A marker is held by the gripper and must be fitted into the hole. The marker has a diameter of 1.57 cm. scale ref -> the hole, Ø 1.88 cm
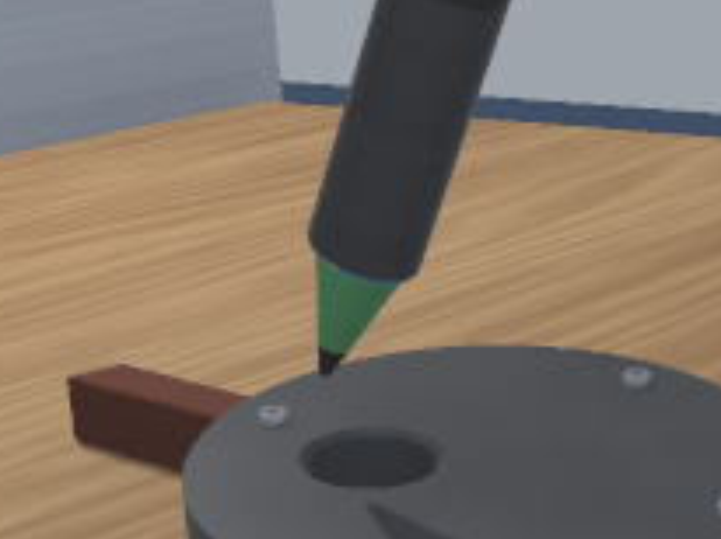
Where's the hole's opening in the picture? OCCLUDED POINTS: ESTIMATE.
(371, 457)
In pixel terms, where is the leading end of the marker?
(324, 373)
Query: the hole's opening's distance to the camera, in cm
33.4 cm
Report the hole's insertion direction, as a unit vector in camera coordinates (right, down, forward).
[-0.02, 0.84, 0.54]
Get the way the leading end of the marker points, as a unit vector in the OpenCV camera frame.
[-0.35, 0.68, 0.64]
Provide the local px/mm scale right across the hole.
7.0
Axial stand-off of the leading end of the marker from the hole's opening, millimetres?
13.1 mm
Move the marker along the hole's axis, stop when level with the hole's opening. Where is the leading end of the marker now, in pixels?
(330, 459)
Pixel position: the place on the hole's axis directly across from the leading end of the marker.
(367, 371)
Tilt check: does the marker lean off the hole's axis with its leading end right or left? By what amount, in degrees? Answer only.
left, 17.6°
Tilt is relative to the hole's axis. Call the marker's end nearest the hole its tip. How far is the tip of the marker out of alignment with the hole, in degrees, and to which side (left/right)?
17.6 degrees, left
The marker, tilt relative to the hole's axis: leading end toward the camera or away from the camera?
away
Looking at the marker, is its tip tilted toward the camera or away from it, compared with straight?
away
